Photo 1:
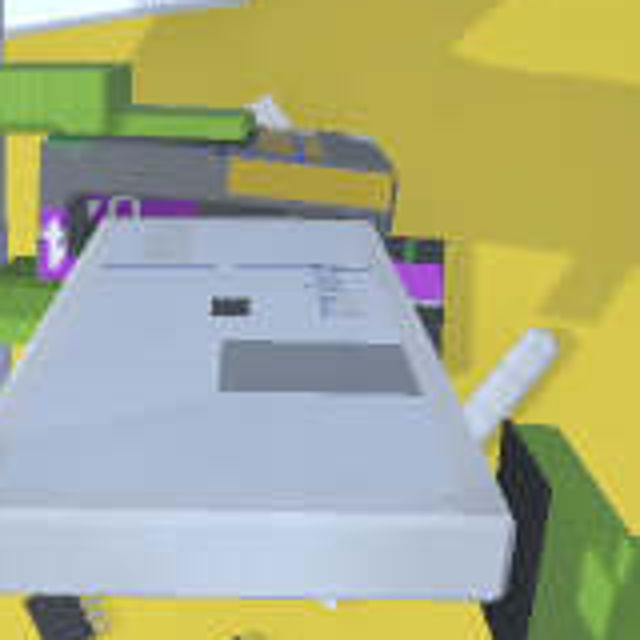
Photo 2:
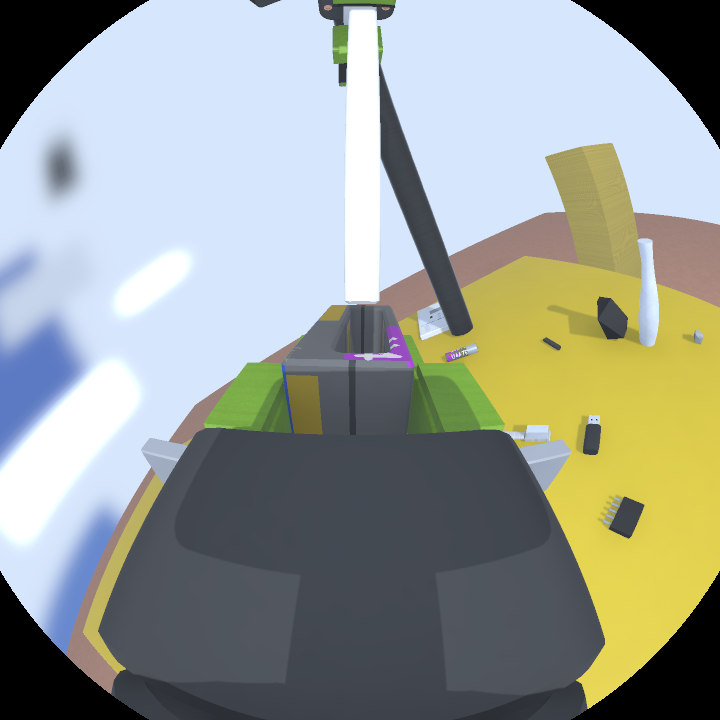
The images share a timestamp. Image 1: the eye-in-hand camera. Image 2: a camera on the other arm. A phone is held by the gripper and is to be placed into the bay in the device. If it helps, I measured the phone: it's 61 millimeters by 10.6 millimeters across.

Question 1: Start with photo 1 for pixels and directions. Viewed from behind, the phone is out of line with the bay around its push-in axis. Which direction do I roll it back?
Clockwise

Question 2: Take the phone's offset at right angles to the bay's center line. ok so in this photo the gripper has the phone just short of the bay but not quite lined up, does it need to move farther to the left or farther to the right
farther to the left

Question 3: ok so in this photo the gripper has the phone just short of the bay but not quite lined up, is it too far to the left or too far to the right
too far to the right

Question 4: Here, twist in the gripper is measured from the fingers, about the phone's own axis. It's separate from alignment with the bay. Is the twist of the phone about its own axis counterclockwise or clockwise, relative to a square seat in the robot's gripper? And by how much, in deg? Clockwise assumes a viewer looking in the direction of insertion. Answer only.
0°

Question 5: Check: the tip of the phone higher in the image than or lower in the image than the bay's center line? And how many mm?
higher, 2.1 mm
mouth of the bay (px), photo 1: [206, 236]
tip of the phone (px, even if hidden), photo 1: [237, 239]
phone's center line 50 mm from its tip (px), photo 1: [234, 304]
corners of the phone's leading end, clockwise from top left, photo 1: [106, 221], [368, 224], [366, 260], [107, 256]
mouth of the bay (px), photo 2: [365, 323]
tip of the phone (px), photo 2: [359, 292]
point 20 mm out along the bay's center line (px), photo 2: [365, 272]
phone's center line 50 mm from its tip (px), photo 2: [359, 174]
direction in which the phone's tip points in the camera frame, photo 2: [0.00, 0.93, 0.37]
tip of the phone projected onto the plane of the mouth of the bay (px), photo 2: [359, 319]
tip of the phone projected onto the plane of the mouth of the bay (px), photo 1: [237, 228]
